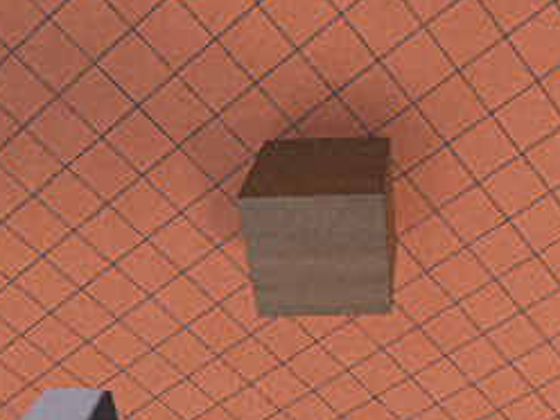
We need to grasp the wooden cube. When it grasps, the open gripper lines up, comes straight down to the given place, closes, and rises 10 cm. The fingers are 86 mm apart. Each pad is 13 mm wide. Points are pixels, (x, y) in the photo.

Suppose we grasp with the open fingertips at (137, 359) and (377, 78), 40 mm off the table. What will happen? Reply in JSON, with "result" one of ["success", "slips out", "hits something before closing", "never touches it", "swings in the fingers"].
{"result": "never touches it"}
